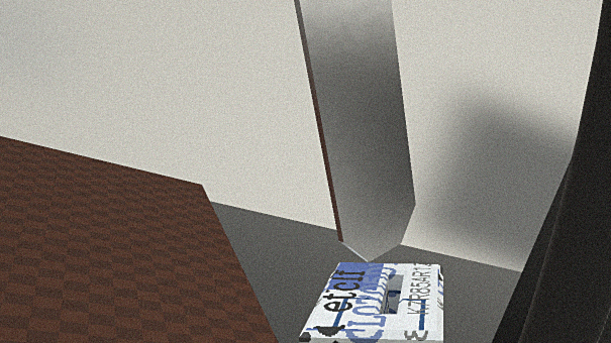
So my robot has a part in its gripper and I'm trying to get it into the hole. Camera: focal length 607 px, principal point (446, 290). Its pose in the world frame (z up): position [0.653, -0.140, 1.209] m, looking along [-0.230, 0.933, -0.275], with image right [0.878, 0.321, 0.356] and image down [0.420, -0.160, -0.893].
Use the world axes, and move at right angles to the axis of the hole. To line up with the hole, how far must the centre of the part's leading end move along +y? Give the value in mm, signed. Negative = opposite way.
+4.1
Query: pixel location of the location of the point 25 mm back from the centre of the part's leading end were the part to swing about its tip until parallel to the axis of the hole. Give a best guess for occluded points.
(383, 148)
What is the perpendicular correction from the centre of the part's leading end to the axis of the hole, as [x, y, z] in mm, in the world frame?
[0.0, 4.1, 0.7]
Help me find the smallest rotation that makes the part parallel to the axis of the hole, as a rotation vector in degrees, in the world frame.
[-8, 4, -2]
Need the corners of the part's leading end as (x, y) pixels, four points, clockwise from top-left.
(366, 261), (398, 242), (401, 243), (369, 262)
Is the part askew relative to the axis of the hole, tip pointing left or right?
right
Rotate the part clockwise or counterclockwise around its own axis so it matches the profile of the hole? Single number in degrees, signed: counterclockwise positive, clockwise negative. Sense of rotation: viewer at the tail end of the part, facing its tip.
+35
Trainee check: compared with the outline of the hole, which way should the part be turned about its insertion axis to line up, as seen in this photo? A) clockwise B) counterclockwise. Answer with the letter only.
B
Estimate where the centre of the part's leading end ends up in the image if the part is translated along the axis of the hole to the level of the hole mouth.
(384, 295)
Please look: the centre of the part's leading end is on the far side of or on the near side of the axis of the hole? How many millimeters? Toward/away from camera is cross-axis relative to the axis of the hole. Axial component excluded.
3.7 mm to the near side
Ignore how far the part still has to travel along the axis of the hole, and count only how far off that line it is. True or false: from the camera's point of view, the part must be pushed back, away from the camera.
True
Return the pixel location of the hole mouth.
(392, 290)
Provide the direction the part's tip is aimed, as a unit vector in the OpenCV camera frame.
[0.09, 0.89, 0.45]
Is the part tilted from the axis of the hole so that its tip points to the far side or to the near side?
far side
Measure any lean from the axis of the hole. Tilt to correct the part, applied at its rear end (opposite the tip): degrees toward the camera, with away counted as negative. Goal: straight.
-5°
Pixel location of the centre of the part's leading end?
(384, 252)
